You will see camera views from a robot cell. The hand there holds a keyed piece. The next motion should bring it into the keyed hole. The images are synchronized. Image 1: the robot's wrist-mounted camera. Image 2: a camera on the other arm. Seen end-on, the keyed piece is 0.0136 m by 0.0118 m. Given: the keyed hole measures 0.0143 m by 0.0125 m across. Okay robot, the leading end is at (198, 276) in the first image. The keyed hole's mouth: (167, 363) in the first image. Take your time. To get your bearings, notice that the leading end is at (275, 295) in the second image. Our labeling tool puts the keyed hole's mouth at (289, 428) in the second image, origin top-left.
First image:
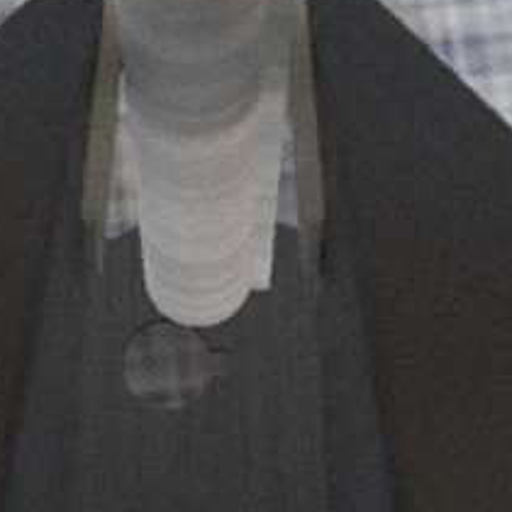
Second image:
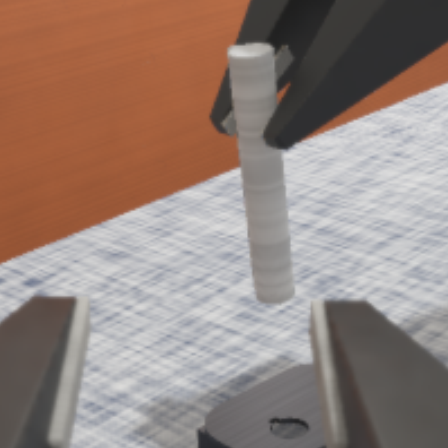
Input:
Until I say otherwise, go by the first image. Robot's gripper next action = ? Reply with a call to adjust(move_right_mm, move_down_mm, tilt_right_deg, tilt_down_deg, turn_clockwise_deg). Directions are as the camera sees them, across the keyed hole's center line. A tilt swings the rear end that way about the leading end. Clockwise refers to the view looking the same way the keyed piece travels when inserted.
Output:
adjust(-4.2, 0.7, 1, 6, -2)
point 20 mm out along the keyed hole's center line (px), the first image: (164, 331)
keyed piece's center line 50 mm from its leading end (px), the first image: (193, 69)
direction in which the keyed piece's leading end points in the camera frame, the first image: [0.00, 0.46, 0.89]
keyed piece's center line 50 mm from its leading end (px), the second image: (259, 135)
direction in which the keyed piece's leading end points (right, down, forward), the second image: [0.12, 0.84, 0.53]
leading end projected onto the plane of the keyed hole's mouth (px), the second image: (278, 424)
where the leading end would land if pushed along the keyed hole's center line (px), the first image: (198, 358)
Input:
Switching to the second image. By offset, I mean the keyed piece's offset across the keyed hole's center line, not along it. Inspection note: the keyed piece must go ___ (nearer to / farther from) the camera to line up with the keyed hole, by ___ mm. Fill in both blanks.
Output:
Nearer to, 2.6 mm
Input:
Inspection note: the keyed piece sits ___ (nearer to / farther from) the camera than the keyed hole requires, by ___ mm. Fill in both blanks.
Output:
Farther from, 2.6 mm
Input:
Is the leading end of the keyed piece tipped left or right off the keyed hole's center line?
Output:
right
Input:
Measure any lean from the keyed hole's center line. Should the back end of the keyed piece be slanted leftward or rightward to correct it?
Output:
It should be slanted rightward.
